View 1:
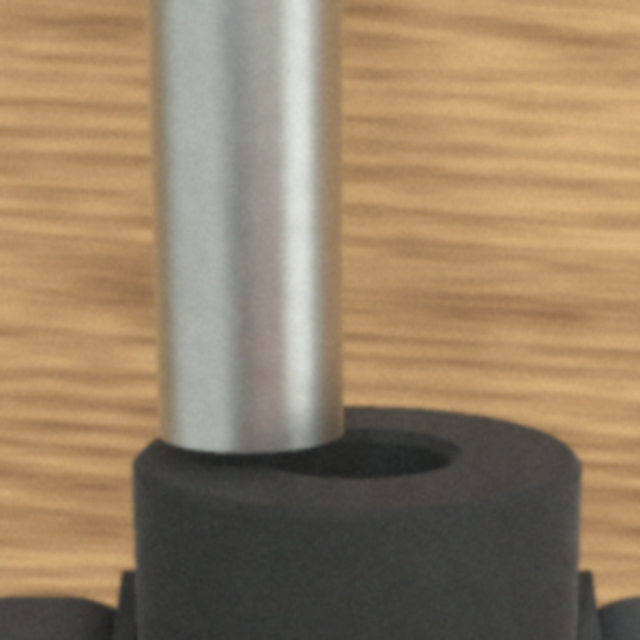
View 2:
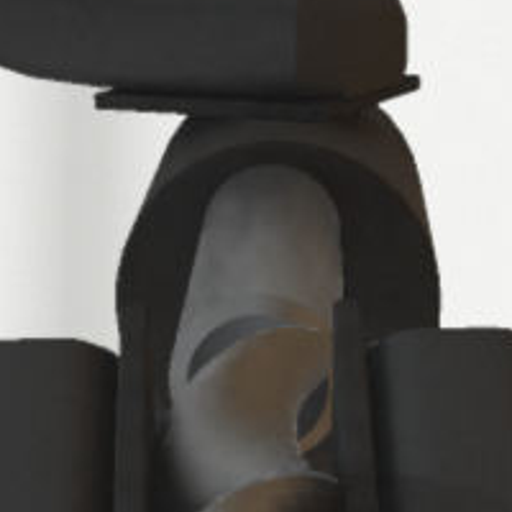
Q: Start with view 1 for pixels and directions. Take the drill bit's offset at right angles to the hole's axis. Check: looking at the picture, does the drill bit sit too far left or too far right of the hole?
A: Too far left

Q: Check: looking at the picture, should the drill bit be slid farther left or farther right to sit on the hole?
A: Farther right
